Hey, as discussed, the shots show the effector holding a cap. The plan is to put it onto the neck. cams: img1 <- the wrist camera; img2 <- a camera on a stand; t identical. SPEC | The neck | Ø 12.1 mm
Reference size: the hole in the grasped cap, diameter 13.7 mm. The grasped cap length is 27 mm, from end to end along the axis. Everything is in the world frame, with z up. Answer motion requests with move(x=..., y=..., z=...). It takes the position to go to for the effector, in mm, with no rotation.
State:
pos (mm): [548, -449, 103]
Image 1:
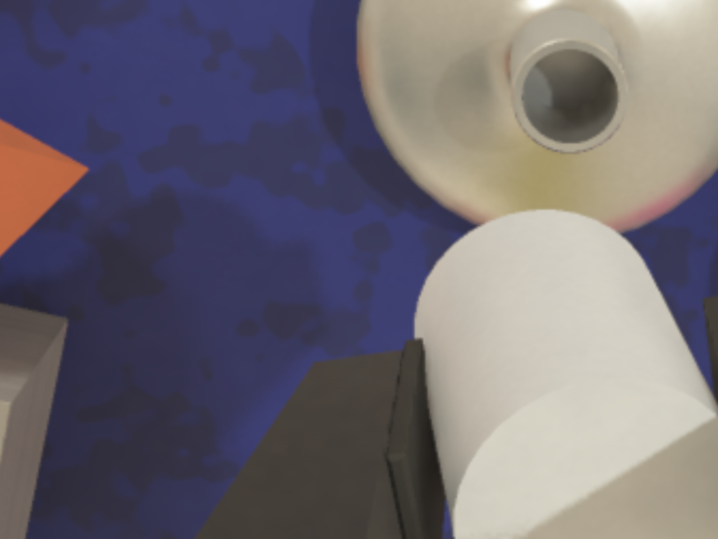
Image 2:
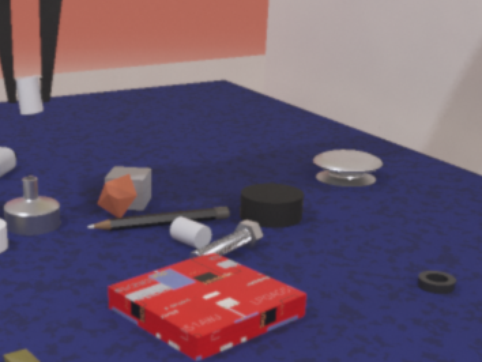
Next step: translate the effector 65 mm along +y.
move(x=548, y=-384, z=103)
